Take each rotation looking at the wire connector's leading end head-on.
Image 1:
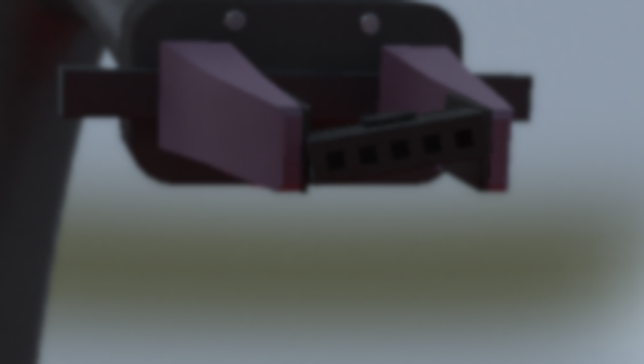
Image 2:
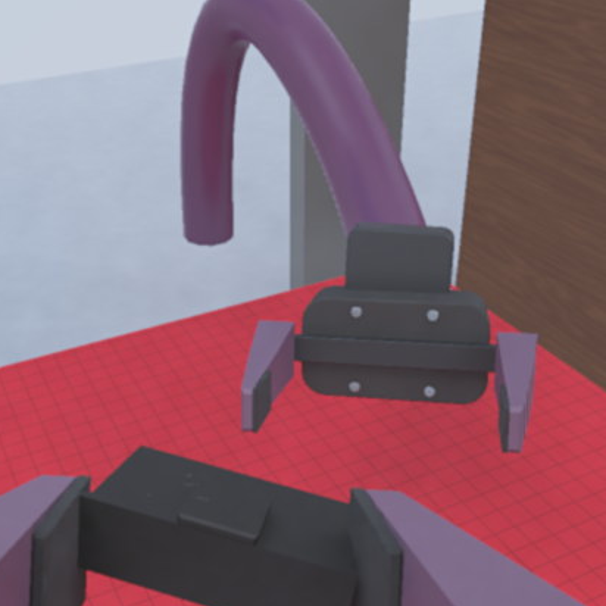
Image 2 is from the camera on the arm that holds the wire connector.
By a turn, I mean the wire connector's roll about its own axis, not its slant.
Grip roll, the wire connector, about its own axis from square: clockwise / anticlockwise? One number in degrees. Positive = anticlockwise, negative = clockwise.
10
